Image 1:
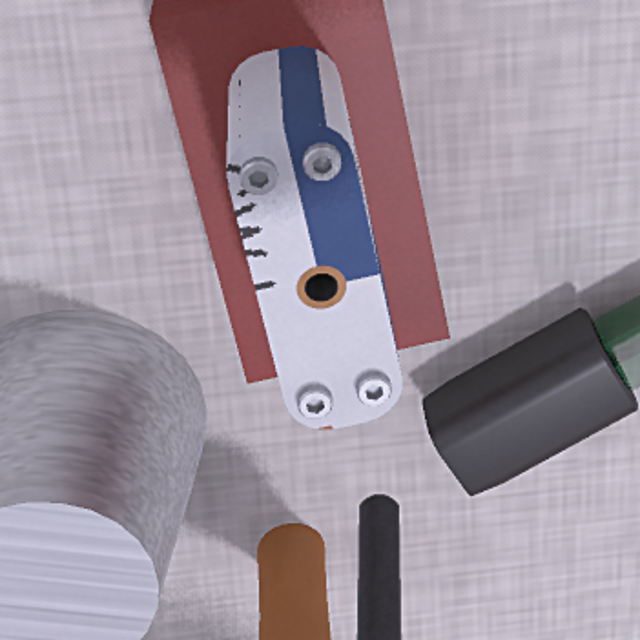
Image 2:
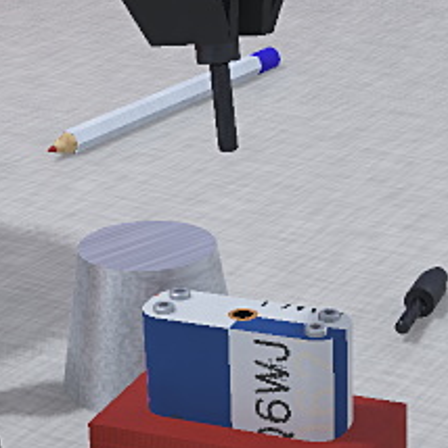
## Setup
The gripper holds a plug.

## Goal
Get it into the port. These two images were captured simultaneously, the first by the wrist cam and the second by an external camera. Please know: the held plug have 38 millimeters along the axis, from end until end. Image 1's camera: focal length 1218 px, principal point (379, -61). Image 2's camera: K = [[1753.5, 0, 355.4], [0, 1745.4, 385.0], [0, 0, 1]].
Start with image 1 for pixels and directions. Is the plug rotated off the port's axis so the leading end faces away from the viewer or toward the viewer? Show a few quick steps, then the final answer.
If it were straight, the plug would be seen about 44° from end-on
It's seen about 53° from end-on
Its rear end leans 53 - 44 = 9° away from the viewer, so its leading end points toward the viewer
So: toward
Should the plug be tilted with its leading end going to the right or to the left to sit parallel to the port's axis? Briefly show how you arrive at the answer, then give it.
Leading end at (379, 503)
10 mm back along its center line: (379, 598)
If it were straight, that would be at (390, 585)
The difference has a component of 13.0 px to the left
At about 10.94 px/mm, that's 13.0 / 10.94 = 1.2 mm
Its rear end leans asin(1.2 / 10) = 7° that way, so its leading end points to the right
So: left
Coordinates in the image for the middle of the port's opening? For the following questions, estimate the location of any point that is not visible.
(321, 287)
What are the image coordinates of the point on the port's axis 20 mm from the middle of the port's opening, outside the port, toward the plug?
(332, 391)
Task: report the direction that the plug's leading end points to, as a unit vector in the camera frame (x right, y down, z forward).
[0.00, -0.47, 0.88]
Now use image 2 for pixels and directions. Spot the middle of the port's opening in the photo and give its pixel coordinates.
(242, 314)
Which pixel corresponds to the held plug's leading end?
(228, 151)
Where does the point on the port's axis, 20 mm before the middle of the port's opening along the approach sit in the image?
(240, 226)
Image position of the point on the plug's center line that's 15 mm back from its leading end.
(220, 76)
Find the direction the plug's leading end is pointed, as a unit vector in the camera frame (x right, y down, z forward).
[0.09, 0.96, 0.28]
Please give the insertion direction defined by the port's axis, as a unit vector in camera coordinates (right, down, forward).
[0.00, 0.90, 0.44]
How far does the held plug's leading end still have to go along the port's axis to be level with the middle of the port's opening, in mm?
37.3 mm
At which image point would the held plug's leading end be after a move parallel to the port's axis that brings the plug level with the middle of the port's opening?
(234, 320)
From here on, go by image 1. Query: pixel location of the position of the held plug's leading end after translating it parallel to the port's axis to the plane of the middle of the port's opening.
(348, 284)
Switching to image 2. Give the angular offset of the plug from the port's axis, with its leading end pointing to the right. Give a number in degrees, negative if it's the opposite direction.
4
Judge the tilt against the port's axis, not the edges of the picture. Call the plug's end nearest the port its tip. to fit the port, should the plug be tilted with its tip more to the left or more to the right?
left
